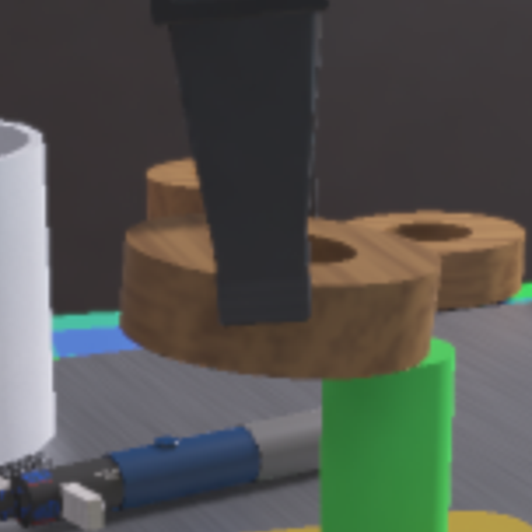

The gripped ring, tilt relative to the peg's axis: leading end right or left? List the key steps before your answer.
Leading end at [273, 336]
10 mm back along its center line: [280, 272]
If it were straight, that would be at [273, 272]
The difference has a component of 6.5 px right
At about 6.52 px/mm, that's 6.5 / 6.52 = 1.0 mm
Its rear end leans asin(1.0 / 10) = 6° that way, so its leading end points left
So: left
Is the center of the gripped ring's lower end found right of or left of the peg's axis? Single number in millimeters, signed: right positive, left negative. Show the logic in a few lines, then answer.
Leading end at [273, 336], peg at [388, 350]
Gap along the axis ≈ 2.5 mm
Pushed straight on, it lands at [273, 352]
Its miss has a component of 114.8 px left
Scale that way ≈ 6.44 px/mm
Offset = 114.8 / 6.44 = 17.8 mm
So: -17.8
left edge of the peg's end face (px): [322, 350]
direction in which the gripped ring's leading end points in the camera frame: [-0.06, 0.90, 0.43]
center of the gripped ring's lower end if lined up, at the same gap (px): [388, 334]
